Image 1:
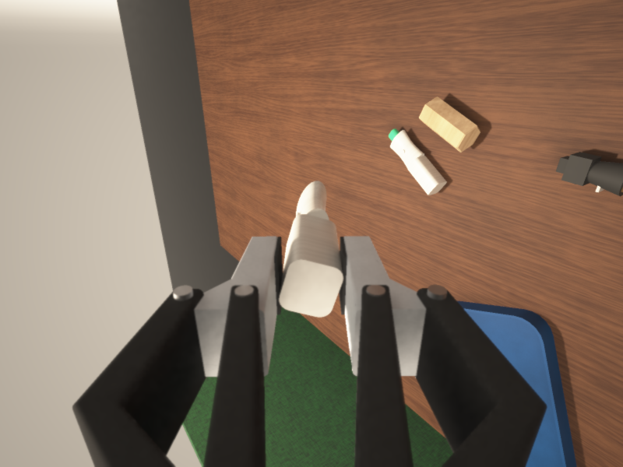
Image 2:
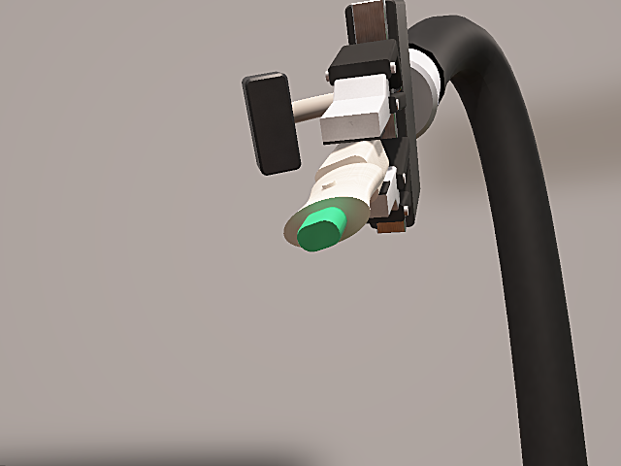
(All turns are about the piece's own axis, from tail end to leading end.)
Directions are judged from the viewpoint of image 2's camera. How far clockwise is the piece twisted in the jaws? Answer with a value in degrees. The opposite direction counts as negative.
-16
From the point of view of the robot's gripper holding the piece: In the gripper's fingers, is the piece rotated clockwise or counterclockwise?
clockwise
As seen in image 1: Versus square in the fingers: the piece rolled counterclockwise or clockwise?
clockwise
